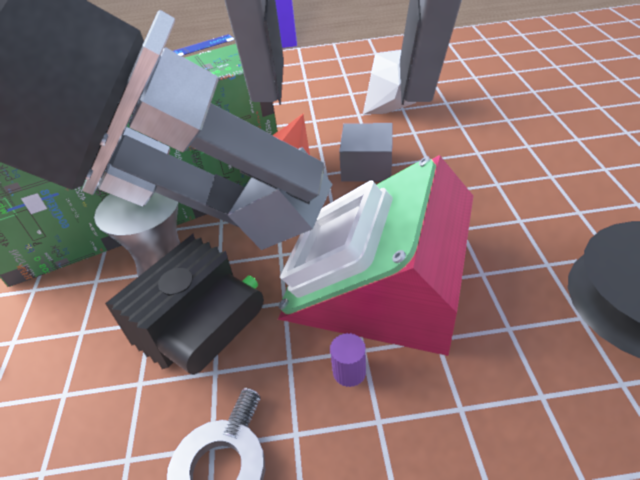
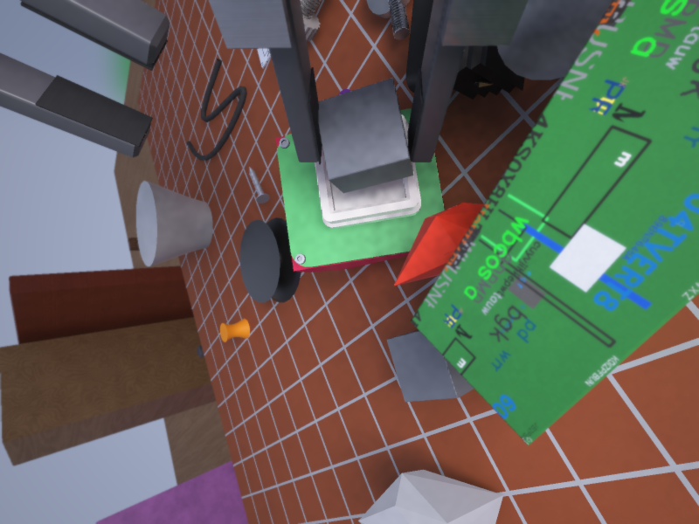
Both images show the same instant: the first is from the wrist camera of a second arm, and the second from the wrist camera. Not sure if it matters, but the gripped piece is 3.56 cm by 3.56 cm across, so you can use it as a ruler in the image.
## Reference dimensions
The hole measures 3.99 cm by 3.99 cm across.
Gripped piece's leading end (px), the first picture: (297, 217)
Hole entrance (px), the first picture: (326, 229)
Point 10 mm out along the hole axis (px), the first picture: (313, 216)
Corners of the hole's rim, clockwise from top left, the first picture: (313, 218), (363, 190), (343, 242), (289, 268)
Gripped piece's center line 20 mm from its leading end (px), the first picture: (272, 189)
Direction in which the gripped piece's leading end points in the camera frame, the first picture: [0.60, 0.68, 0.43]
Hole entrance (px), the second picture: (363, 167)
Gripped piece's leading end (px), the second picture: (371, 150)
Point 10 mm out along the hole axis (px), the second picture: (361, 161)
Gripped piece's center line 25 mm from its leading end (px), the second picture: (360, 130)
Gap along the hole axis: 15 mm
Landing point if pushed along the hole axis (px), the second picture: (373, 161)
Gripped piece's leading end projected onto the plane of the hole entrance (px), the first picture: (317, 236)
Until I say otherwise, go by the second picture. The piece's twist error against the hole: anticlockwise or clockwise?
The twist error is anticlockwise.
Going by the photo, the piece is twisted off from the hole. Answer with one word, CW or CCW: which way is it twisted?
CCW
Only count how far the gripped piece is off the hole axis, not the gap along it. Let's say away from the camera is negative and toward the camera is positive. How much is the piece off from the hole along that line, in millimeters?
-2 mm
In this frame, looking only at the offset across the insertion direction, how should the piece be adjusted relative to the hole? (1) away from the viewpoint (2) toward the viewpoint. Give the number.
2
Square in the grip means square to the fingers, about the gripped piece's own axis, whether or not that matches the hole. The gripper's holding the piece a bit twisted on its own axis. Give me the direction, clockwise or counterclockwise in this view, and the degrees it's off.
Counterclockwise, 12°
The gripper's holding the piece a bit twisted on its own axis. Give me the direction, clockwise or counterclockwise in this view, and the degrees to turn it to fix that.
Clockwise, 12°
